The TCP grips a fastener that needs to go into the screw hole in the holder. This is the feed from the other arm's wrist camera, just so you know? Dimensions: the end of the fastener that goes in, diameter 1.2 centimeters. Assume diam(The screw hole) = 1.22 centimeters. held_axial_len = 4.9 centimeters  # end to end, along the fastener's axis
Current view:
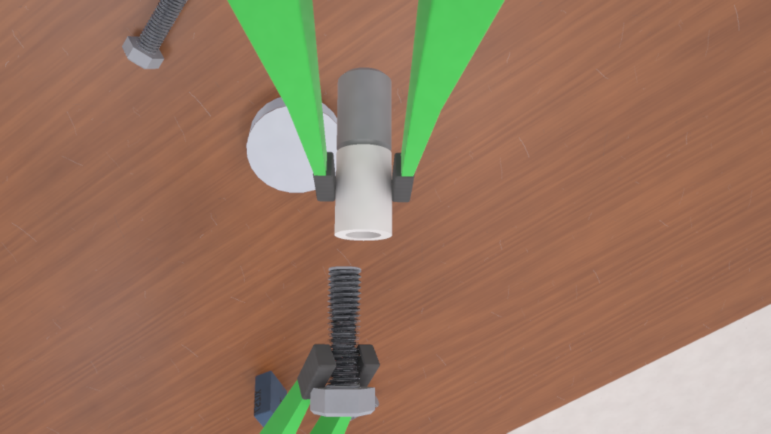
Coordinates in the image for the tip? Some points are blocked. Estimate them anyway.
[344, 268]
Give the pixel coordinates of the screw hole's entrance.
[363, 235]
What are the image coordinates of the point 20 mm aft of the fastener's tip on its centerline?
[343, 326]
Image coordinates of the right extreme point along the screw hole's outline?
[381, 235]
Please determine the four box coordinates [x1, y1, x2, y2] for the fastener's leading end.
[328, 266, 360, 270]
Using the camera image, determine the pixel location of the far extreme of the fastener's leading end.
[345, 270]
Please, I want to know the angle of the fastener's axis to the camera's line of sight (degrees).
82
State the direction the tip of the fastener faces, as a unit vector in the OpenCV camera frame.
[0.00, -0.97, 0.24]
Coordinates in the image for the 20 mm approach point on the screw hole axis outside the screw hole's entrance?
[362, 294]
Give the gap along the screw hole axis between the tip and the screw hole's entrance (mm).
10
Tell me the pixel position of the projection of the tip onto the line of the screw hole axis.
[363, 264]
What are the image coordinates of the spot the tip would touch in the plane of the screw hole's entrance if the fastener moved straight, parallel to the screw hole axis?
[345, 240]
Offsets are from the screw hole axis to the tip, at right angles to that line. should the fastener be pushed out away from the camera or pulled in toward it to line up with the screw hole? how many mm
pulled in toward the camera, 10 mm
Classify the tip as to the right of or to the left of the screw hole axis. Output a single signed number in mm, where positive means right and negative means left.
-6
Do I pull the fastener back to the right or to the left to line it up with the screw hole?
right
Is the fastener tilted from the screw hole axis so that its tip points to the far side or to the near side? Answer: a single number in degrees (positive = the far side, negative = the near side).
0
